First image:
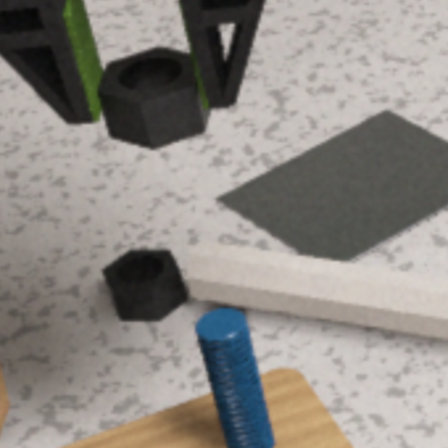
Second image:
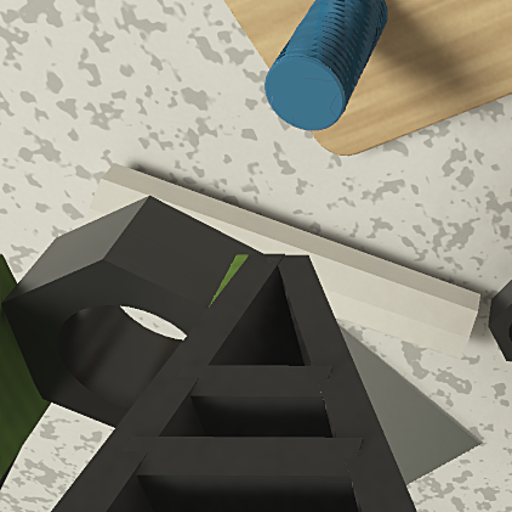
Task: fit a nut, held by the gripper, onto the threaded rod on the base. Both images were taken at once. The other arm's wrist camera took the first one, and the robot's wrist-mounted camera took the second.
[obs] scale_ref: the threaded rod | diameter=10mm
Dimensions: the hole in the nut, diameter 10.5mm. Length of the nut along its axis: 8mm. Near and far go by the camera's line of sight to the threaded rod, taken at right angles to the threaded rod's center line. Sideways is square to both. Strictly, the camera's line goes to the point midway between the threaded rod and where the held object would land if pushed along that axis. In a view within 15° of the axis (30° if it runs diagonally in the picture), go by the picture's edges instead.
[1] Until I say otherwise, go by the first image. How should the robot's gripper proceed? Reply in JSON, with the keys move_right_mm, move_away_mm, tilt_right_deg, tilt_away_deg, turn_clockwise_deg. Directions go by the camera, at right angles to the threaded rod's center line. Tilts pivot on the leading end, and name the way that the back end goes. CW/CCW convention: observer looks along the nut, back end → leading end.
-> {"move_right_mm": 1.2, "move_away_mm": 2.6, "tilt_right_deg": 0, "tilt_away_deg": 0, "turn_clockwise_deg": 0}
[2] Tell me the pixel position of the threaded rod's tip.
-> x=220, y=322
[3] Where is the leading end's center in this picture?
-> x=162, y=121
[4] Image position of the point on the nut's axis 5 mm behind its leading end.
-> x=155, y=93
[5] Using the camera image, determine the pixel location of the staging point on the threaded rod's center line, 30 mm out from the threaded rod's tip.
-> x=184, y=180
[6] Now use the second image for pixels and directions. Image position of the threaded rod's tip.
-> x=304, y=95
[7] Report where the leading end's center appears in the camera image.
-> x=175, y=291
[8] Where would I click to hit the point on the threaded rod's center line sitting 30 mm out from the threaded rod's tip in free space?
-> x=226, y=232
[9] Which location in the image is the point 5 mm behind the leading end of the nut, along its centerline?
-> x=152, y=330
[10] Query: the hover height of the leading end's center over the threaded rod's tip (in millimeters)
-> 42.7 mm
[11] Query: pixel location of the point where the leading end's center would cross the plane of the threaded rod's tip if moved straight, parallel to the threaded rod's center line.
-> x=305, y=74
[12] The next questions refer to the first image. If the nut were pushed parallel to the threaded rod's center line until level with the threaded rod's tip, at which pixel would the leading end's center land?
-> x=216, y=332
